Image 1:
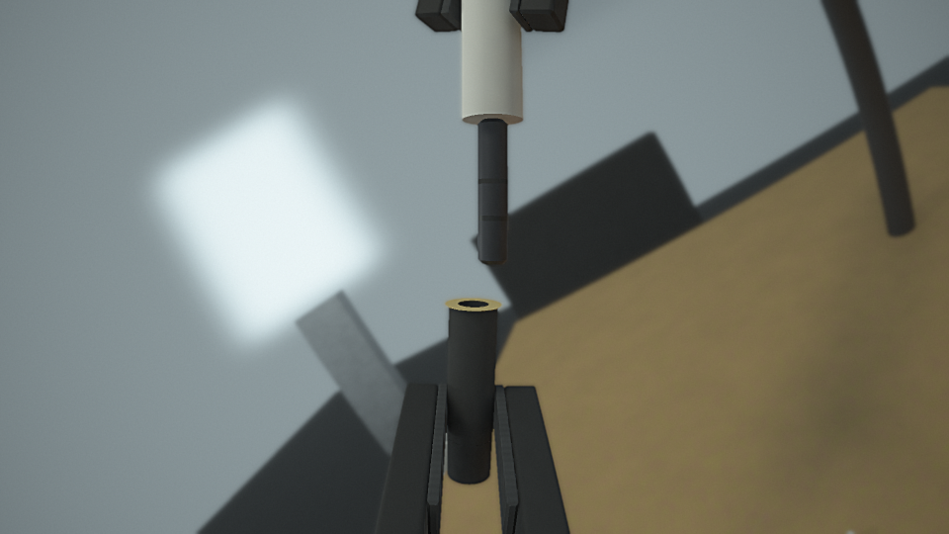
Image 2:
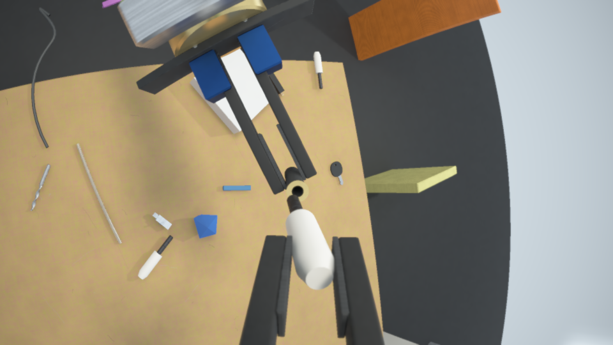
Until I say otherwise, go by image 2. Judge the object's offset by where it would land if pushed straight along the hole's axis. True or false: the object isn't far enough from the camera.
False

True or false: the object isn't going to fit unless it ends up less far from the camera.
True

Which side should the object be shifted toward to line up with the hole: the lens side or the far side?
the lens side

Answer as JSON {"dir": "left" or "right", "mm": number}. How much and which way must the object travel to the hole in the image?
{"dir": "right", "mm": 4}

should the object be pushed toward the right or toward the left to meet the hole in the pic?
toward the right

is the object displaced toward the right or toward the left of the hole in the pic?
toward the left

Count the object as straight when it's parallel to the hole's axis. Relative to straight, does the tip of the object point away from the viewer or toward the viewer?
toward

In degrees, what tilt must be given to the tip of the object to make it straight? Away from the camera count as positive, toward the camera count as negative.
+2.3°

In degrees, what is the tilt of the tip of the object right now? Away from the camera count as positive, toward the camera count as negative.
-2.3°

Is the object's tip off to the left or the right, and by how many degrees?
The left, 1.7°

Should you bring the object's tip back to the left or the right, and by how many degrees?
The right, 1.7°
